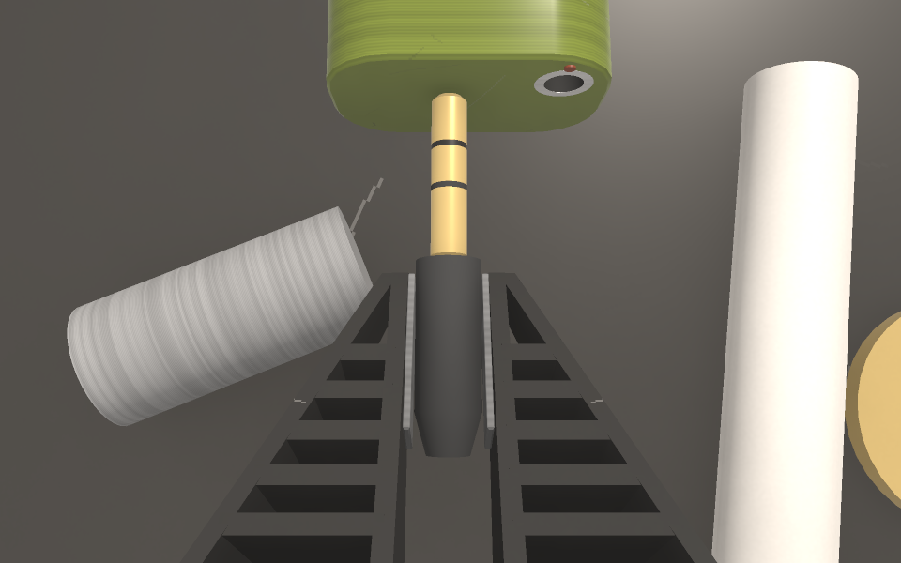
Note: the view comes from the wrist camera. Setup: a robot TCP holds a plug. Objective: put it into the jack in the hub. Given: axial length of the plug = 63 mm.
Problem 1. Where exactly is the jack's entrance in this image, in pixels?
[563, 83]

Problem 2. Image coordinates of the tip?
[449, 97]

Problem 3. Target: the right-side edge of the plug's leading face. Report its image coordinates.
[461, 97]

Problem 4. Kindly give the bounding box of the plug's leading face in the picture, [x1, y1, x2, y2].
[437, 92, 461, 102]

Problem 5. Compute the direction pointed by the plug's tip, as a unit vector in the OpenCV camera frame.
[0.00, -0.99, 0.16]

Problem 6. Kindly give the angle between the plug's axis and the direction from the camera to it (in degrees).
66

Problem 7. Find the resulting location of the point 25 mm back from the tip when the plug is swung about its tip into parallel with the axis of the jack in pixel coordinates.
[449, 233]

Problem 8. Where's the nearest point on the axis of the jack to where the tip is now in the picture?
[563, 90]

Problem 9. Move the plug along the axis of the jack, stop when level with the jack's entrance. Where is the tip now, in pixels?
[449, 91]

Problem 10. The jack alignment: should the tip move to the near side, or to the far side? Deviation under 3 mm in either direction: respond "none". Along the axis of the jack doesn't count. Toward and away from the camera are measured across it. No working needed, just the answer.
none
